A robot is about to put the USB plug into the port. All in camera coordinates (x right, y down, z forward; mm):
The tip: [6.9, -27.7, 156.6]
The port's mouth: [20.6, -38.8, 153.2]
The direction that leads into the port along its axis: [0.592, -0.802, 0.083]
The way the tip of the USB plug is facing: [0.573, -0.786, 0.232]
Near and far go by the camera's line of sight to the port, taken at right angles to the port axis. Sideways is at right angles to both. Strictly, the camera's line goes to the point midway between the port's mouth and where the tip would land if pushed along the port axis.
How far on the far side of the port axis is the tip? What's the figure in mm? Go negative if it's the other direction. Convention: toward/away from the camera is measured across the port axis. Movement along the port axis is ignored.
5.0
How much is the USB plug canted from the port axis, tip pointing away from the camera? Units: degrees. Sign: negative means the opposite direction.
9
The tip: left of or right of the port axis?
Left
